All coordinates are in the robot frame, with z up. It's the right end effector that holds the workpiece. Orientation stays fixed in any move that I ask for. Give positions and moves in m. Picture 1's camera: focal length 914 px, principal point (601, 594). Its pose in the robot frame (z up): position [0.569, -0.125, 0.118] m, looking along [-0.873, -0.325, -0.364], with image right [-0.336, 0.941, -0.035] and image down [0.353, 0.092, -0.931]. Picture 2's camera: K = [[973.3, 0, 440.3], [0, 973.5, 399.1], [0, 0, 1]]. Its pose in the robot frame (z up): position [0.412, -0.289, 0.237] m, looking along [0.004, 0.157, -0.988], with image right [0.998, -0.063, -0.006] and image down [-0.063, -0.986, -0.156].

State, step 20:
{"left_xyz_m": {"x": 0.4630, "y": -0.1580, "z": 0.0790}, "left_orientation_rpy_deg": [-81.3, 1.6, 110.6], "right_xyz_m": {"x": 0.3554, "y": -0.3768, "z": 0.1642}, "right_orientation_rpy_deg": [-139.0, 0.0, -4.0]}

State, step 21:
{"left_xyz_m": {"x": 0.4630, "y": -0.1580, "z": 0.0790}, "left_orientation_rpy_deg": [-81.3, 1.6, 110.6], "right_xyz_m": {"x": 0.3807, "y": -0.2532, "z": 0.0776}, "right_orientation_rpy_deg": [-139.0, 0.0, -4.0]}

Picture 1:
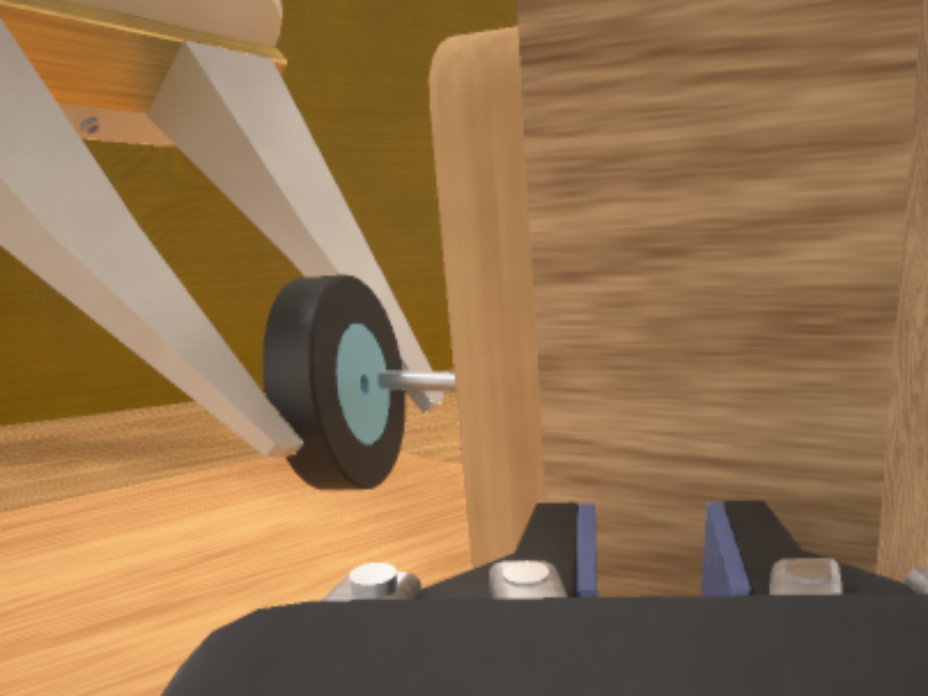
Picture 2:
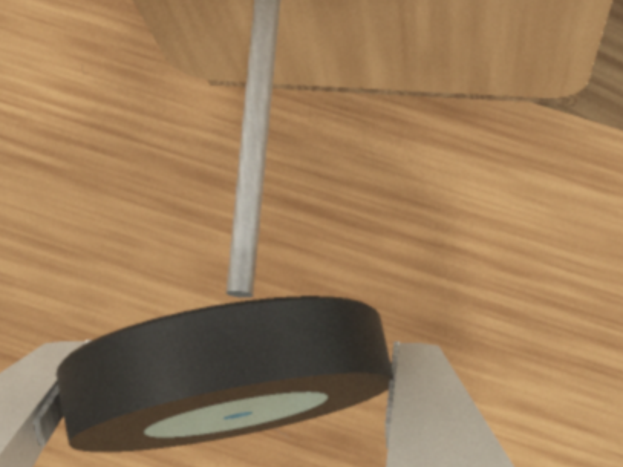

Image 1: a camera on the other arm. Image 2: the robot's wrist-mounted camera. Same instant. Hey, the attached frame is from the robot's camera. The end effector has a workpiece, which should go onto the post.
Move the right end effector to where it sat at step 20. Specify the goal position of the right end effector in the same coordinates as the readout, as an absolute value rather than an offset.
{"x": 0.3554, "y": -0.3768, "z": 0.1642}
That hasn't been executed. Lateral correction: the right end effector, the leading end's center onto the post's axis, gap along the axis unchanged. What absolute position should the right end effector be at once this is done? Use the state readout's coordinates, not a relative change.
{"x": 0.3829, "y": -0.2535, "z": 0.0794}
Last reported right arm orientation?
[-139.0, 0.0, -4.0]
